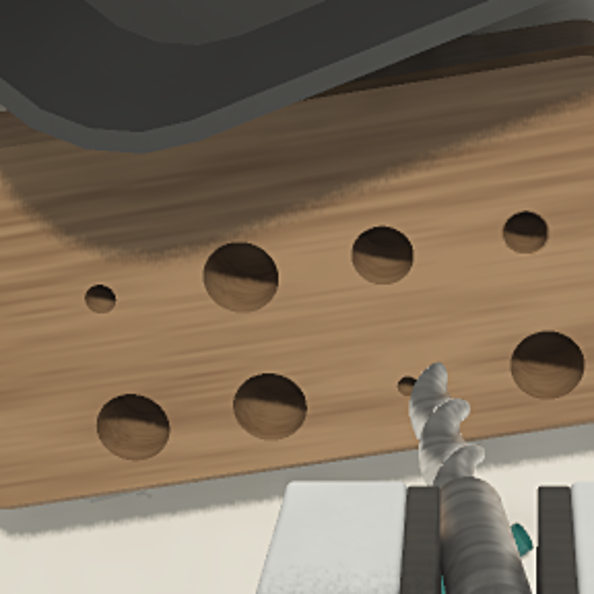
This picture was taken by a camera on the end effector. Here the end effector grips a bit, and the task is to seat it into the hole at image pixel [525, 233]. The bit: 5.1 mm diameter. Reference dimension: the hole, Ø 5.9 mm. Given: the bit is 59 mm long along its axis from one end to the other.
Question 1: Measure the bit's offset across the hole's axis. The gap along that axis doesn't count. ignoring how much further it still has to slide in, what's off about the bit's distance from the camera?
it's too close
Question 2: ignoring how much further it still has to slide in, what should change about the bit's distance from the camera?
make it farther
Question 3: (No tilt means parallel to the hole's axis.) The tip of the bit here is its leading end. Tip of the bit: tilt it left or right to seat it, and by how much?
Right by 5.7°
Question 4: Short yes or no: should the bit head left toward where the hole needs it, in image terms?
No
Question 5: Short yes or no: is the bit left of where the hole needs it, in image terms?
Yes
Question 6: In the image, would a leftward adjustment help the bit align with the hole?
No
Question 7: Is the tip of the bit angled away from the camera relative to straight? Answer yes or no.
yes
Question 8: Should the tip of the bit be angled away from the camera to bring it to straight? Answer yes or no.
no
